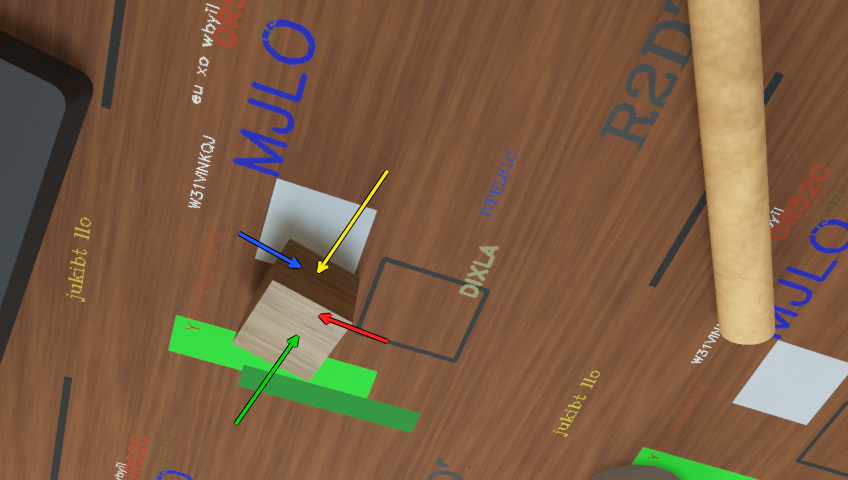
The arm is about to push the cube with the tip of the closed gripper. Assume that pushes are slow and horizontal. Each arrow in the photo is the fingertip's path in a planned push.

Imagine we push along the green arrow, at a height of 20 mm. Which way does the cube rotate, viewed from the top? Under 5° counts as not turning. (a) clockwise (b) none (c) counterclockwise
c

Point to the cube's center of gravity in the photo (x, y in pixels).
[299, 308]
